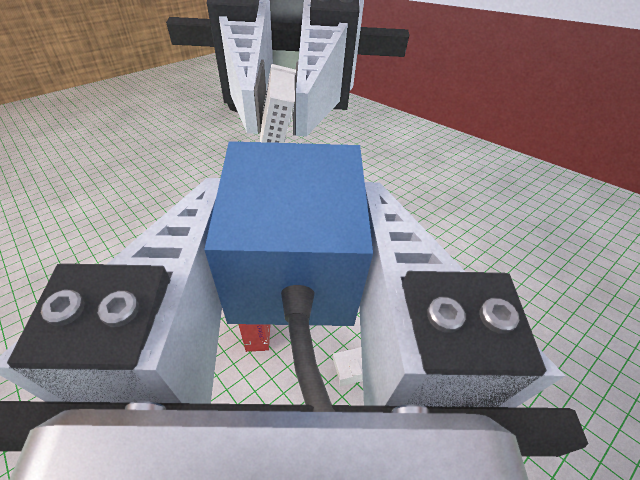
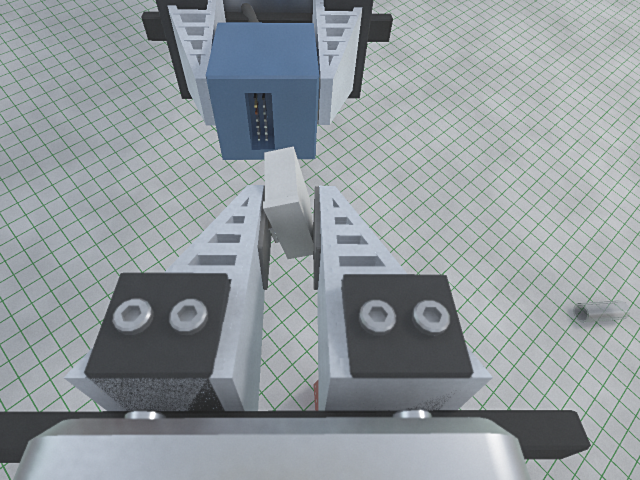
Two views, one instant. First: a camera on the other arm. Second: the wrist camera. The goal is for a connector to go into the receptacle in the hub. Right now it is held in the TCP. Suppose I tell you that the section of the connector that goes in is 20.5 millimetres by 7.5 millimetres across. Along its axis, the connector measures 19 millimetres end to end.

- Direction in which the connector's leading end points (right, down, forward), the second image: [-0.08, -0.81, 0.58]
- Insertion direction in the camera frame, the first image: [0.00, 0.78, -0.63]
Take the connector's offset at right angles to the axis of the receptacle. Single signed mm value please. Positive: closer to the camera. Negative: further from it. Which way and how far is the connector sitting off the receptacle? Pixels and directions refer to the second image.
1.6
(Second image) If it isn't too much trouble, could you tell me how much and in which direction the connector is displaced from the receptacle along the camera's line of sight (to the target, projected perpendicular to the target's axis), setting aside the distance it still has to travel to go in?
1.6 mm toward the camera
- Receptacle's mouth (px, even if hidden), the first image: (301, 187)
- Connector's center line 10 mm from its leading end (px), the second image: (290, 205)
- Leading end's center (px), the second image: (288, 176)
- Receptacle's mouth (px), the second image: (260, 123)
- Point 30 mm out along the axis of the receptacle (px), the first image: (303, 122)
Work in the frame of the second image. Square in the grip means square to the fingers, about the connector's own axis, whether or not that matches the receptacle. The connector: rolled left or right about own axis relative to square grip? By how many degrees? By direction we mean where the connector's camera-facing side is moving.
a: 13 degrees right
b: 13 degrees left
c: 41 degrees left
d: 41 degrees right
b
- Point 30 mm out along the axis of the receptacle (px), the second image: (256, 193)
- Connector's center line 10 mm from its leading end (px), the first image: (276, 111)
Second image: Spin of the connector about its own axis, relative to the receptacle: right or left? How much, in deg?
13 degrees left
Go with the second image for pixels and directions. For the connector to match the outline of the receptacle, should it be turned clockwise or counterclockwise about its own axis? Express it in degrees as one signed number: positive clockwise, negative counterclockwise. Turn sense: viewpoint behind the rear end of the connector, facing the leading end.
13
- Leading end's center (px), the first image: (275, 128)
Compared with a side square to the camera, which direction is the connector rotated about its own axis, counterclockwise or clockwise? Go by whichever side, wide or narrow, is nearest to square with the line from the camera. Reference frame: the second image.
Counterclockwise
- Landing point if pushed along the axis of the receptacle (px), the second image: (288, 120)
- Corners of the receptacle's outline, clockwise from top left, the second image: (244, 93), (271, 93), (275, 149), (251, 149)
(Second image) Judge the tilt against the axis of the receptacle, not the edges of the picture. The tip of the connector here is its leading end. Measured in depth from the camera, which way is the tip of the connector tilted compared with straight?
Toward the camera
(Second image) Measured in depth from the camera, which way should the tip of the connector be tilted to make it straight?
Away from the camera
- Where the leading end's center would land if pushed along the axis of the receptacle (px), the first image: (270, 184)
